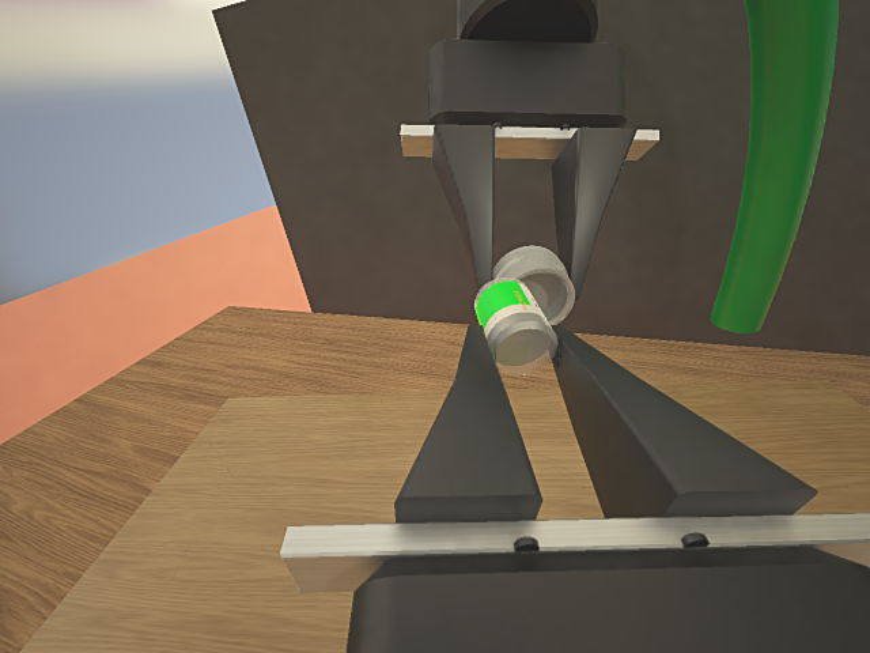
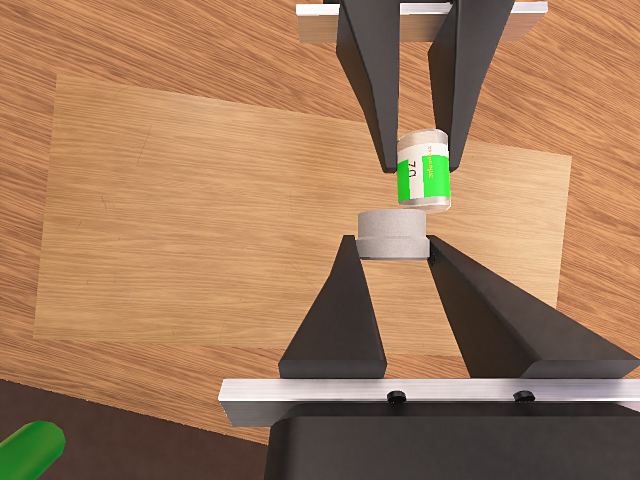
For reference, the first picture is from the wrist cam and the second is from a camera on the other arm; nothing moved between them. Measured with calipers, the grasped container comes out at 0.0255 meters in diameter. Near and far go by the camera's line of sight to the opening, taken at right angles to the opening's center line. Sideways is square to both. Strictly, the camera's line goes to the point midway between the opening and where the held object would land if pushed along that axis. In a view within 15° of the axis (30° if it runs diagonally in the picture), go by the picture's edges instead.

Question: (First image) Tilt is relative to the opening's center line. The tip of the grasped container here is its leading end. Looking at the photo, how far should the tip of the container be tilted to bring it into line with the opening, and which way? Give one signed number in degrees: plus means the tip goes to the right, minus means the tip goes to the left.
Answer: 2.6°
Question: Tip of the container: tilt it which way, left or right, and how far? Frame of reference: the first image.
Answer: 2.6° to the right
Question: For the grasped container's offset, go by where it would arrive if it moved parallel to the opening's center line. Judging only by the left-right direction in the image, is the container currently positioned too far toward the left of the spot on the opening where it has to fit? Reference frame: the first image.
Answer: Yes
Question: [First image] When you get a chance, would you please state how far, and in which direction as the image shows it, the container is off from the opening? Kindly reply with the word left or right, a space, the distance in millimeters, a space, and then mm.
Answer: left 14.5 mm
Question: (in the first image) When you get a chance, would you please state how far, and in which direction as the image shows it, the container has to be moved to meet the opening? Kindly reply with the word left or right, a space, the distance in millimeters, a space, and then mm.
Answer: right 14.5 mm
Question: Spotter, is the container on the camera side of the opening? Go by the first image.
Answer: Yes
